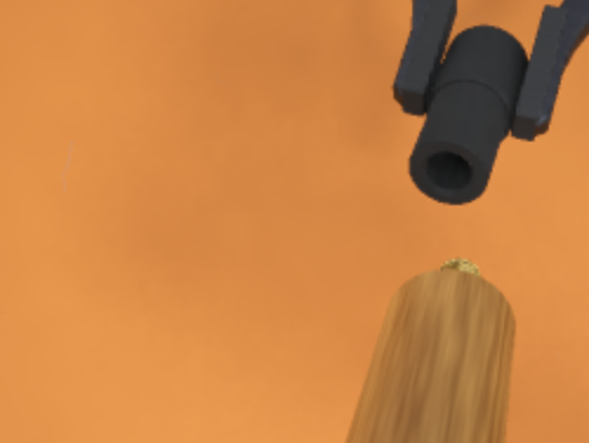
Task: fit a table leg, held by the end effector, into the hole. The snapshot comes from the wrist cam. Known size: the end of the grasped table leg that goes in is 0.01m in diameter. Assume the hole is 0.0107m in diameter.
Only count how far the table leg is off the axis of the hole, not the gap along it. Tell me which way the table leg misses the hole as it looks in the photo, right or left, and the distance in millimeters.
Right, 9.7 millimeters
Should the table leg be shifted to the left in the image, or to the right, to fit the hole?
It should be shifted to the left.
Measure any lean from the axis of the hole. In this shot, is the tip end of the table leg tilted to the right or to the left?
It's tilted to the left.
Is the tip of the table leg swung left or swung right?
It's swung left.
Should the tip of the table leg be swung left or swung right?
It should be swung right.
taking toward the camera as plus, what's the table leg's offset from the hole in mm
-9.0 mm
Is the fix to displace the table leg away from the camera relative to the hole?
No
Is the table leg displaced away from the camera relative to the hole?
Yes
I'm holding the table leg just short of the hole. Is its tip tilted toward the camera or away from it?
Away from the camera.
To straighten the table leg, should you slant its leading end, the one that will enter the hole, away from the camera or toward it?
toward
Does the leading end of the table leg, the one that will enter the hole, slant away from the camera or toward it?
away
